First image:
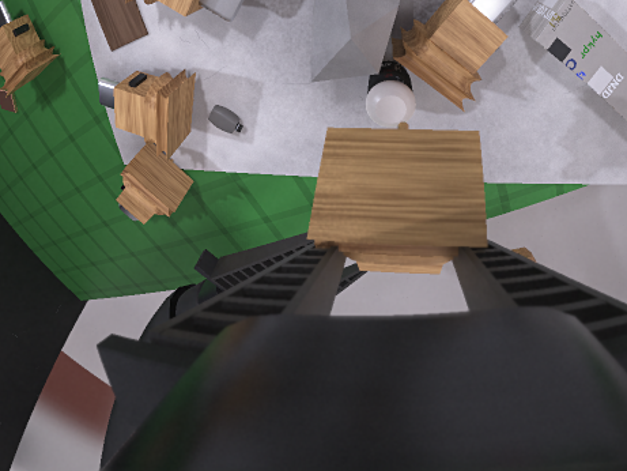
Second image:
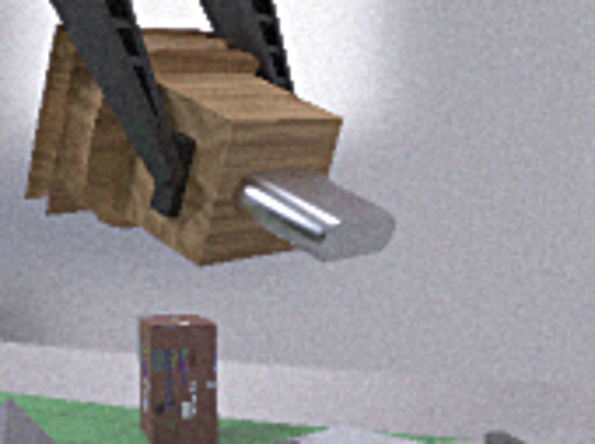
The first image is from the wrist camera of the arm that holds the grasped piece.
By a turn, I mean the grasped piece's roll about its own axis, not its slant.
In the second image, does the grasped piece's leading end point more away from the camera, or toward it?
Toward
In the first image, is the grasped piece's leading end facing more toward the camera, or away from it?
Away
